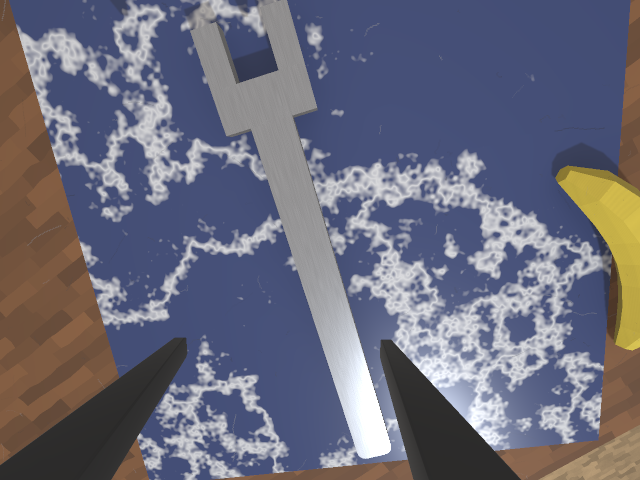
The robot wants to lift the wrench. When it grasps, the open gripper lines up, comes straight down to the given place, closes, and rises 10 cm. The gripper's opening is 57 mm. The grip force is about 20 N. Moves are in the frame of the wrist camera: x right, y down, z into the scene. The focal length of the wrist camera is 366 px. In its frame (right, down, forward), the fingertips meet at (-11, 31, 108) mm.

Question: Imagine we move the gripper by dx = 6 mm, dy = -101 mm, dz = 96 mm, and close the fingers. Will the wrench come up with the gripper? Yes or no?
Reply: No

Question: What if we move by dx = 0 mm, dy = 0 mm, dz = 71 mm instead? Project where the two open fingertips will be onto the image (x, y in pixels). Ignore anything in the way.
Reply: (239, 303) and (356, 304)

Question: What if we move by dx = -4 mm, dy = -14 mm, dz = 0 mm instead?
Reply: (172, 299) and (365, 301)
